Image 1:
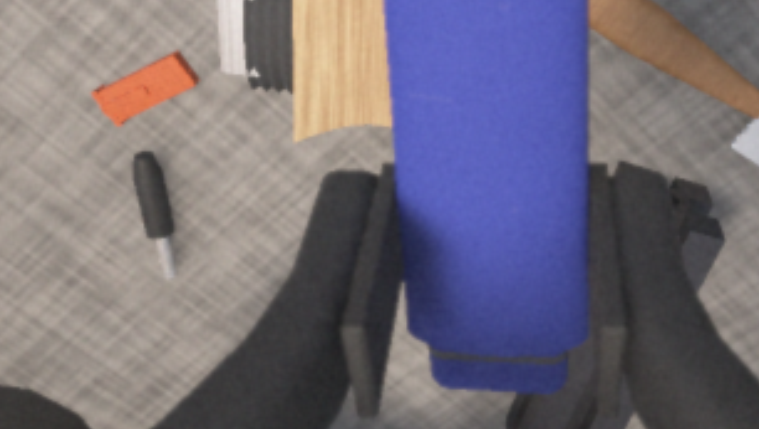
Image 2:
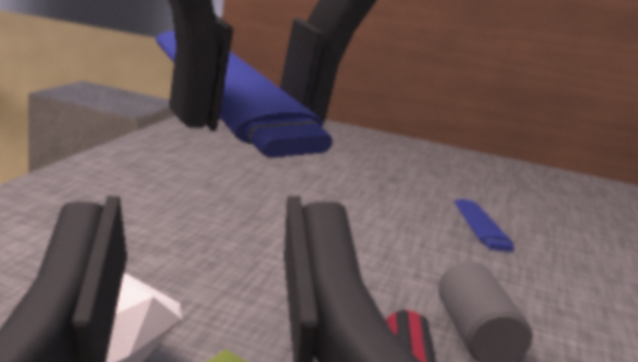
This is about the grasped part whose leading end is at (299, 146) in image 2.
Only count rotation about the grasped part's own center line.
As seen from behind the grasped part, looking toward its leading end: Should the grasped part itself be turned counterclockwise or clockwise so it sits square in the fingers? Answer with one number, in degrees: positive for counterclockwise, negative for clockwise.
3.5
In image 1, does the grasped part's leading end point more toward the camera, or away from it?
Away
